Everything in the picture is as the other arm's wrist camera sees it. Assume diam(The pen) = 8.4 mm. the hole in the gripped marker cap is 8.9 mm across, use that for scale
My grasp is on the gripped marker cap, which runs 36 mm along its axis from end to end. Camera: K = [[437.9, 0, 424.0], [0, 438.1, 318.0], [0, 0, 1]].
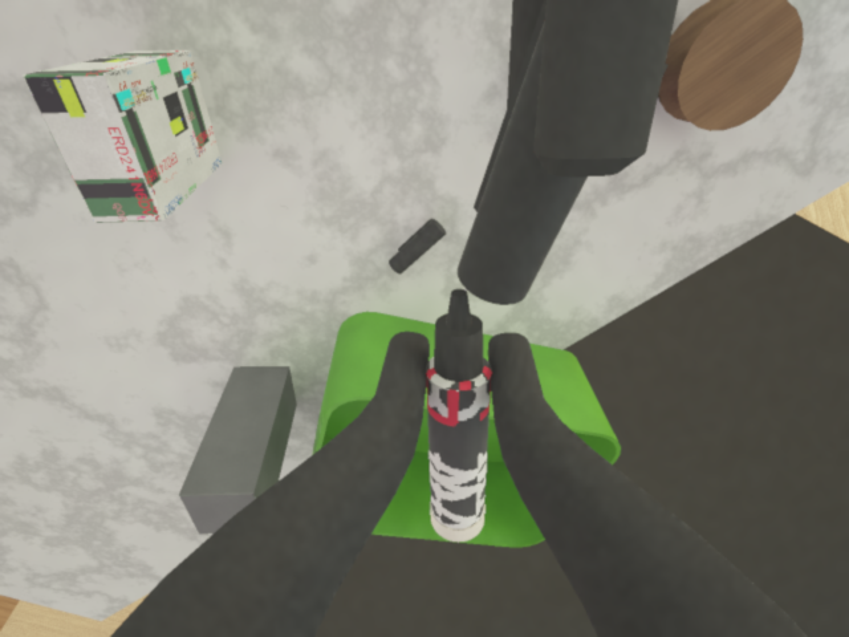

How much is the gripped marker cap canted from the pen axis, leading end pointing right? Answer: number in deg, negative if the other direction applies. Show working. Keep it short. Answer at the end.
Leading end at [491, 281]
10 mm back along its center line: [516, 223]
If it were straight, that would be at [495, 214]
The difference has a component of 21.2 px right
At about 7.56 px/mm, that's 21.2 / 7.56 = 2.8 mm
Its tail end leans asin(2.8 / 10) = 16° that way, so its leading end points left
Answer: -16

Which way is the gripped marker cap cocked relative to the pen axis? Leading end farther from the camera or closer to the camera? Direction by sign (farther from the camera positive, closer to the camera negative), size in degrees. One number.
+11

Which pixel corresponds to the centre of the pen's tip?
[459, 292]

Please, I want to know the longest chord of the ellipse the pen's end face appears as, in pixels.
17 px

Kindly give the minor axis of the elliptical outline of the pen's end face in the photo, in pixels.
8 px

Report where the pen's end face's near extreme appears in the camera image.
[458, 296]

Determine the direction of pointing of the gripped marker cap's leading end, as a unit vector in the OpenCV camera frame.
[-0.23, 0.70, 0.67]

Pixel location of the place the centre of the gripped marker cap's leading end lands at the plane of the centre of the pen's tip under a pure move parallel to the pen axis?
[491, 292]
